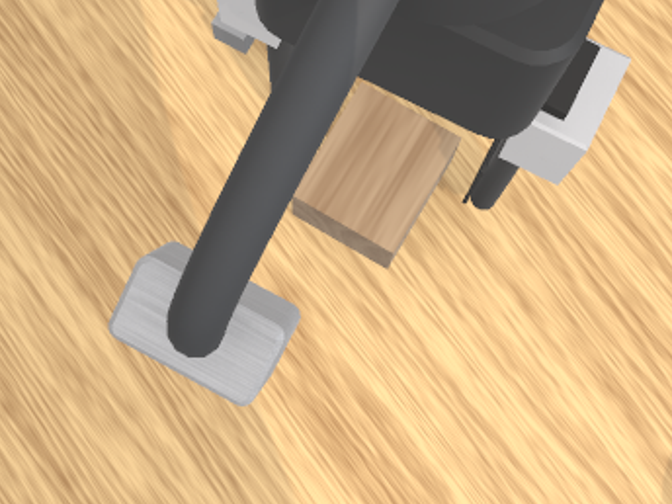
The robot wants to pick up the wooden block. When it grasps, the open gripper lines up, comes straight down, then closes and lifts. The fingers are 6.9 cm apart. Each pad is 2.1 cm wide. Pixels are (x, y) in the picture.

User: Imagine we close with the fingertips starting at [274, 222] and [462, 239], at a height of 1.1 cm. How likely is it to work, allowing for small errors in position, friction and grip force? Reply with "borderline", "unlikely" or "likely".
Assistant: likely
